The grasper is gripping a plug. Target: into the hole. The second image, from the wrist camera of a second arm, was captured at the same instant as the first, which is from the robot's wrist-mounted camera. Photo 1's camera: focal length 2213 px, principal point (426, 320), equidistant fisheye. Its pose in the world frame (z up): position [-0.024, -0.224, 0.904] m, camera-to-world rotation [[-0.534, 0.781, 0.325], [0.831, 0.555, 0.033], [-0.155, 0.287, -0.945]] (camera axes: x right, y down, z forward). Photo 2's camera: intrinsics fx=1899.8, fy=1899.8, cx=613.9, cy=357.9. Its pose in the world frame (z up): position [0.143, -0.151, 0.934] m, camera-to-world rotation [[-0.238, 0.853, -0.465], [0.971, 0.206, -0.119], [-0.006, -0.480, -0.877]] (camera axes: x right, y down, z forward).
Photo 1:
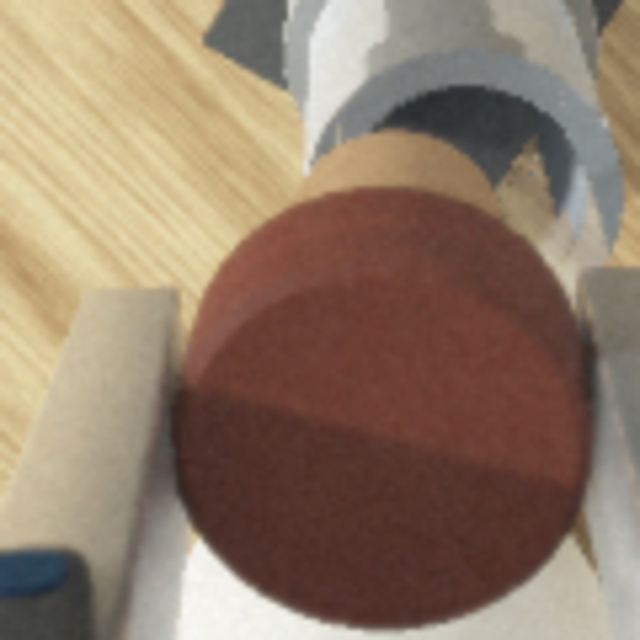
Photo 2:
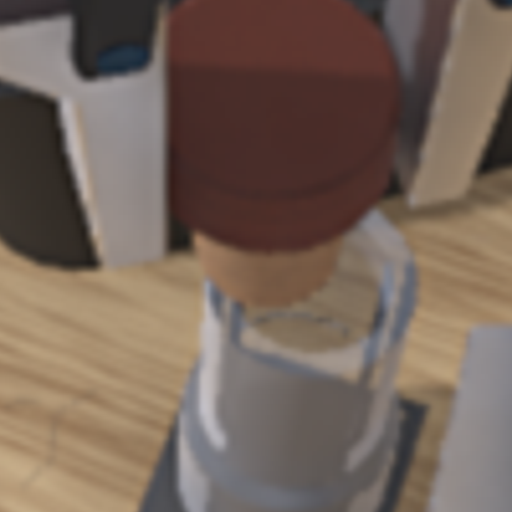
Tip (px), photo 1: (395, 232)
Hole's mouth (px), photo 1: (464, 201)
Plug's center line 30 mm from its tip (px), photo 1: (383, 399)
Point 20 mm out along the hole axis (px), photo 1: (478, 293)
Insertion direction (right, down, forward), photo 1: [-0.04, -0.41, 0.91]
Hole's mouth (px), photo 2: (313, 280)
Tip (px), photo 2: (268, 245)
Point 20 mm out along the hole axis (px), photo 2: (325, 205)
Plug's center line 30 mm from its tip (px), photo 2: (270, 123)
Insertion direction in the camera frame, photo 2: [-0.21, 0.42, 0.88]
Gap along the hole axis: 9.9 mm
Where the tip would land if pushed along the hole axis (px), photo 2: (264, 281)
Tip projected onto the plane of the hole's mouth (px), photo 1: (392, 189)
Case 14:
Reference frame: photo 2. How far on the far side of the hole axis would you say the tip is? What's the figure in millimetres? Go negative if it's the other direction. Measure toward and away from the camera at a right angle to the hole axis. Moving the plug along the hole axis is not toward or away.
-1.1
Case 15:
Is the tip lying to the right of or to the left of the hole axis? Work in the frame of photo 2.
Left
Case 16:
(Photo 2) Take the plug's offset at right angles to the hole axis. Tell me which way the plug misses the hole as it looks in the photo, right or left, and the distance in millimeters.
Left, 6.2 millimeters
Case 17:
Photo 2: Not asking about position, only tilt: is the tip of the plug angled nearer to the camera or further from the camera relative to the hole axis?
Further
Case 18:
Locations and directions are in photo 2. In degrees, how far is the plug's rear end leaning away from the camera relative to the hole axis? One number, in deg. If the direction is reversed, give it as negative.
-2
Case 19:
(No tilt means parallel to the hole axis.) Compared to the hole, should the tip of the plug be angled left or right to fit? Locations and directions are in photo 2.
Left.
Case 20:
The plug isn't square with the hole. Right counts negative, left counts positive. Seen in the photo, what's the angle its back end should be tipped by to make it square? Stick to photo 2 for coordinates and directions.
-2°
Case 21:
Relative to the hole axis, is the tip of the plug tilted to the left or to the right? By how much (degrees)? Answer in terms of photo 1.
Right, 3°
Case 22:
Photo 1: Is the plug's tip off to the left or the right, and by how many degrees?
The right, 3°
